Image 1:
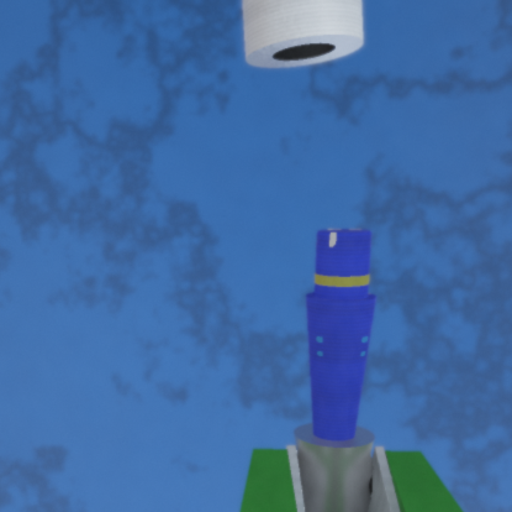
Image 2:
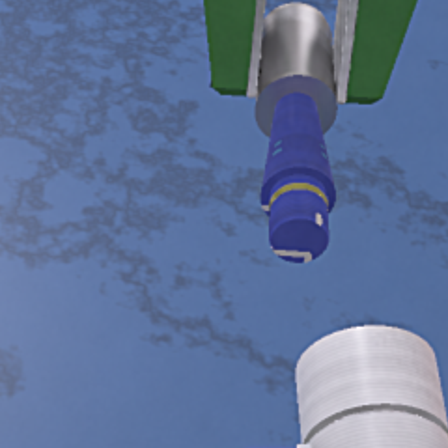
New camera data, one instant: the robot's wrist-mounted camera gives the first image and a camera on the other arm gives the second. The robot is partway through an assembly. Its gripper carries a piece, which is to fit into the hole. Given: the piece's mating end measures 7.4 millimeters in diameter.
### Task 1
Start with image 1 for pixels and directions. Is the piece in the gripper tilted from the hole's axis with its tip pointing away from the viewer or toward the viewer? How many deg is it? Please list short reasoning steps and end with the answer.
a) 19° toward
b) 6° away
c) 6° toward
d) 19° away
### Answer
If it were straight, the piece would be seen about 89° from end-on
It's seen about 95° from end-on
Its tail end leans 95 - 89 = 6° away from the viewer, so its tip points toward the viewer
Answer: c
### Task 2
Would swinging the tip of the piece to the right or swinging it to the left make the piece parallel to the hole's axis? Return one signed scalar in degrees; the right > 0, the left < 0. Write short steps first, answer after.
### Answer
Tip at (344, 230)
30 mm back along its center line: (333, 435)
If it were straight, that would be at (353, 441)
The difference has a component of 19.5 px to the left
At about 7.13 px/mm, that's 19.5 / 7.13 = 2.7 mm
Its tail end leans asin(2.7 / 30) = 5° that way, so its tip points to the right
Answer: -5
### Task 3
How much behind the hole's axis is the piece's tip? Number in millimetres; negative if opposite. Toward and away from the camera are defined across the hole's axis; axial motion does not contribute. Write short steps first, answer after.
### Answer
Image 1: tip at (344, 230), hole at (303, 52)
Image 2: tip at (299, 241), hole at (365, 369)
Let g be the gap along the axis, d the offset away from image 1's camera, and s the offset to the right in image 1
s ≈ 4.1 mm
In image 1 it looks 23.8 mm out along the axis: 0.97 g + 0.23 d = 23.8
In image 2 it looks 16.9 mm out along the axis: 0.79 g - 0.55 d + 0.25 s = 16.9
Solving: g = 23.4 mm, d = 4.8 mm
Answer: 4.8
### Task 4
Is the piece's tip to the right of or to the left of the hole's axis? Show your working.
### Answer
Tip at (344, 230), hole at (303, 52)
Gap along the axis ≈ 23.3 mm
Pushed straight in, it lands at (336, 56)
Its miss has a component of 32.5 px to the right
Scale that way ≈ 7.86 px/mm
Offset = 32.5 / 7.86 = 4.1 mm
Answer: right
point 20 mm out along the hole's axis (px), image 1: (311, 207)
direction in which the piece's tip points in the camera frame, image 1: [-0.03, -0.97, -0.25]
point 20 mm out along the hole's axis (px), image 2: (347, 238)
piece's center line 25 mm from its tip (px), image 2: (296, 129)
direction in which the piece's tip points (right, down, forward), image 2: [-0.13, 0.68, -0.72]
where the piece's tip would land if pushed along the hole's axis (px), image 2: (314, 390)
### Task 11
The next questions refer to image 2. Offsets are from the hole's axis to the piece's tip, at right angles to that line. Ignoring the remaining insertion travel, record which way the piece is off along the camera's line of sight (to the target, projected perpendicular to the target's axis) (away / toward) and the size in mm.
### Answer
Away, 2.9 mm
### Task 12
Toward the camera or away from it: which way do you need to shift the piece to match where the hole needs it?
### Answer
Toward
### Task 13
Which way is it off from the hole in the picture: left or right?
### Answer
Left
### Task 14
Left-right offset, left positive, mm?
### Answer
5.7 mm
